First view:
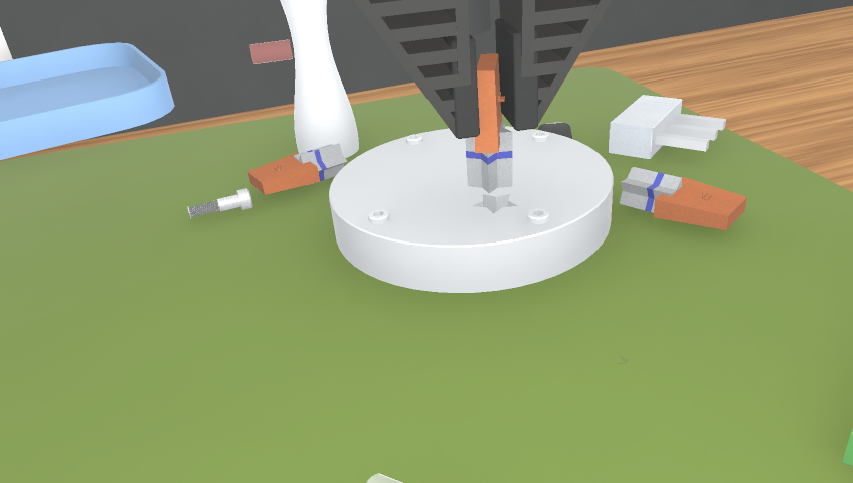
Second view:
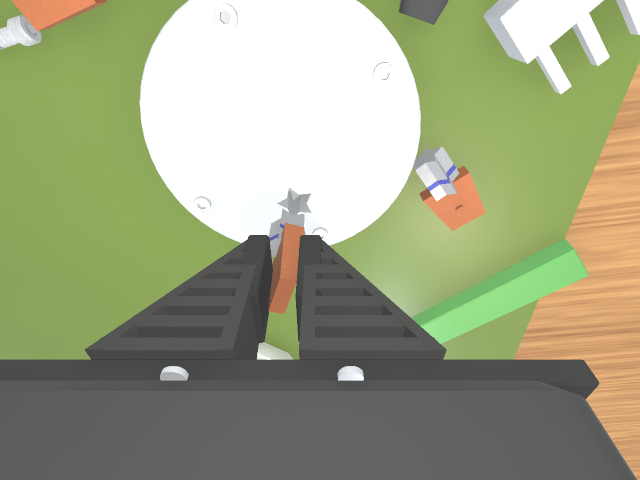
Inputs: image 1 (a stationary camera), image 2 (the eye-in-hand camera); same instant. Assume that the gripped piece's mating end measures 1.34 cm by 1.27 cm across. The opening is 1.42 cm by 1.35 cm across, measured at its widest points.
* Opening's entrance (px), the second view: (295, 203)
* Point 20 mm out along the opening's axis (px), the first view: (492, 142)
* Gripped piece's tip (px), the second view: (289, 222)
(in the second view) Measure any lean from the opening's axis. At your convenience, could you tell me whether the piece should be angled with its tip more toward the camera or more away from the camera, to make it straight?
Away
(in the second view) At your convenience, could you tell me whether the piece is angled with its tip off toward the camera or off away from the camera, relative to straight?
Toward
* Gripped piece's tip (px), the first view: (490, 183)
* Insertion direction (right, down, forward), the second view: [0.00, -0.60, 0.80]
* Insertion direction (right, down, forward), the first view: [0.09, 0.87, 0.49]
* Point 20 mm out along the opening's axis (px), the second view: (292, 233)
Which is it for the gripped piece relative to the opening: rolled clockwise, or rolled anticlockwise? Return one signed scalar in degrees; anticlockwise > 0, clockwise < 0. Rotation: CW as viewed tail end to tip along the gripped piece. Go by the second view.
0.0
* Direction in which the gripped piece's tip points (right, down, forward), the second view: [-0.01, -0.63, 0.78]
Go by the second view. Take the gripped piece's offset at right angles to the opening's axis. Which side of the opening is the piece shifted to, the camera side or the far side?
The far side, 4 mm.
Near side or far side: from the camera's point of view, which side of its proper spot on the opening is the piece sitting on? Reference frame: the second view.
Far side
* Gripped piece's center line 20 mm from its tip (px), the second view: (286, 258)
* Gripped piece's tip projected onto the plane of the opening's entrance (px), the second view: (291, 210)
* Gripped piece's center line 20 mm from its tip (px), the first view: (488, 120)
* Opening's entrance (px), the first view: (495, 202)
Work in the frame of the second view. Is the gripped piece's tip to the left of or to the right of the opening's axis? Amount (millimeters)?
1 mm left
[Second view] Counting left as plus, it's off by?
1 mm
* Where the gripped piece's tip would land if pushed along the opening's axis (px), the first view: (491, 208)
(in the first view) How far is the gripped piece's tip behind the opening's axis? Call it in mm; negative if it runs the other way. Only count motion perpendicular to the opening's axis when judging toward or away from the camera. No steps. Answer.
-4
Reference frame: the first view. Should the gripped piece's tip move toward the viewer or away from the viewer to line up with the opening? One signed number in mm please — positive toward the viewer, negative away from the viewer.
-4
